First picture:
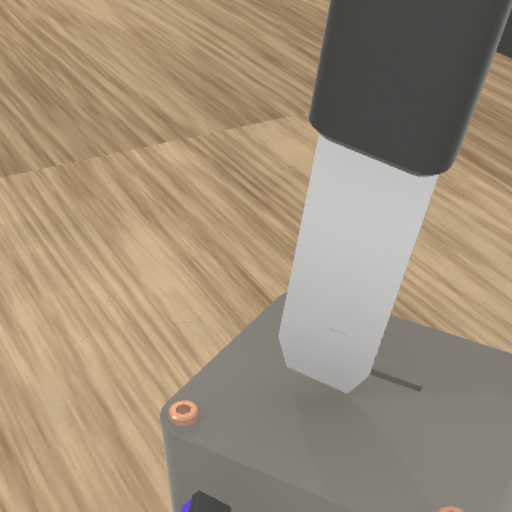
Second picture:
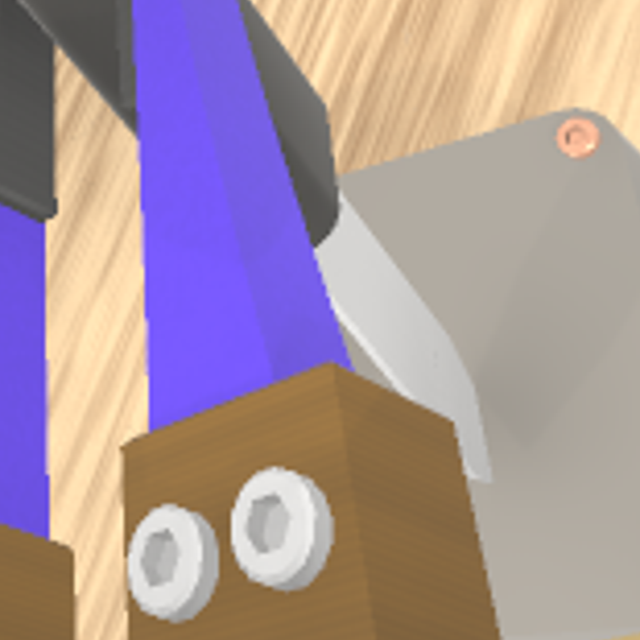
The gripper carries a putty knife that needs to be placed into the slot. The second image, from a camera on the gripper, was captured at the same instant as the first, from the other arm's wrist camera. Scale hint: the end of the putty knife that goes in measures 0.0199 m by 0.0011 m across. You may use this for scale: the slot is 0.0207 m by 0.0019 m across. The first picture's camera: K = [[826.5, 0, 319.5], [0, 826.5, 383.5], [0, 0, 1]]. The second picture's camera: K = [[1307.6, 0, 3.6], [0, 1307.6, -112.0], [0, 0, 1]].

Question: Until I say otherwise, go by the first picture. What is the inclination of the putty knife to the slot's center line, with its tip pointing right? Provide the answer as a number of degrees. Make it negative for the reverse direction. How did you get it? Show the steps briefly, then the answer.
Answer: Tip at (317, 379)
50 mm back along its center line: (369, 186)
If it were straight, that would be at (323, 150)
The difference has a component of 48.7 px right
At about 6.07 px/mm, that's 48.7 / 6.07 = 8.0 mm
Its rear end leans asin(8.0 / 50) = 9° that way, so its tip points left
=> -9
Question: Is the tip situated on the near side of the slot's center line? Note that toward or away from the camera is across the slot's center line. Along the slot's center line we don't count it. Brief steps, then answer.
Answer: The first picture: tip at (317, 379), slot at (376, 372)
The second picture: tip at (481, 434), slot at (410, 383)
Let g be the gap along the axis, d the offset away from the first picture's camera, and s the offset to the right in the first picture
s ≈ -12.4 mm
In the first picture it looks -2.4 mm out along the axis: 0.78 g + 0.62 d + 0.03 s = -2.4
In the second picture it looks 1.2 mm across the axis (down is positive): 0.87 d - 0.48 s = 1.2
Solving: g = 1.7 mm, d = -5.5 mm
=> Yes
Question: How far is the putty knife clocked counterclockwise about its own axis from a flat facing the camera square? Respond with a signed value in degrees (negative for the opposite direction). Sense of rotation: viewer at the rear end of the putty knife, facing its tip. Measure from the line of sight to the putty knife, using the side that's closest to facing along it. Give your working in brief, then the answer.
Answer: Across its tip, its midline runs from (287, 365) to (347, 392)
Square to the camera, that would run from (285, 370) to (349, 388)
So it's rolled about 11° clockwise
=> -11
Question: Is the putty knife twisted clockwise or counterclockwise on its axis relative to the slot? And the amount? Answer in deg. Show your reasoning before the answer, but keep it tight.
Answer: Across its tip, its midline runs from (287, 365) to (347, 392)
Matched to the slot, that would run from (289, 363) to (345, 395)
So it's rolled about 6° counterclockwise
=> Counterclockwise, 6 deg
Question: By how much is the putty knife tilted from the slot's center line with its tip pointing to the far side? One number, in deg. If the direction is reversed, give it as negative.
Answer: 11
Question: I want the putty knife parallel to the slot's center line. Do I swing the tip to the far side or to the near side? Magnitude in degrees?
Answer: Near side, 11 deg
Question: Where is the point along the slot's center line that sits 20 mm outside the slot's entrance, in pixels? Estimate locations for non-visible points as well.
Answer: (383, 293)
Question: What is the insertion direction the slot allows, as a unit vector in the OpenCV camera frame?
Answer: [-0.02, 0.77, 0.64]
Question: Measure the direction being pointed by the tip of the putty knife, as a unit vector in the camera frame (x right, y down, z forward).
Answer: [-0.17, 0.62, 0.77]
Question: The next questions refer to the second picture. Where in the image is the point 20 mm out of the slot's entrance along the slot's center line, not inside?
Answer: (339, 343)
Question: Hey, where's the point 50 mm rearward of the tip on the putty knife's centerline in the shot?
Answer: (319, 225)
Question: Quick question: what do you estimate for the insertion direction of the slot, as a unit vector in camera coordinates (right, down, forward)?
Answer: [0.66, 0.49, 0.57]
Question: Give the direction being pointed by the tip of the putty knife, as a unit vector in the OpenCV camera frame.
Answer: [0.55, 0.69, 0.47]
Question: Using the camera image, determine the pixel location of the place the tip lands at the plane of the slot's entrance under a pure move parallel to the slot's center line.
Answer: (487, 437)
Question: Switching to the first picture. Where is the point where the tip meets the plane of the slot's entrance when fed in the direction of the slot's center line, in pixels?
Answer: (317, 385)
